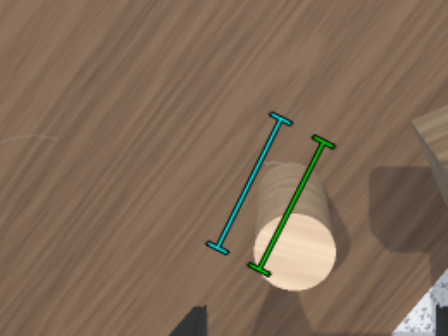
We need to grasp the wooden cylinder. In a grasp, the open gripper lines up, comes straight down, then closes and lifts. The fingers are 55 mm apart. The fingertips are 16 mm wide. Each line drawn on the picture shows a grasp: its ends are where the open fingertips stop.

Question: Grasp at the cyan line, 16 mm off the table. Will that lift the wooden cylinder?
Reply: No
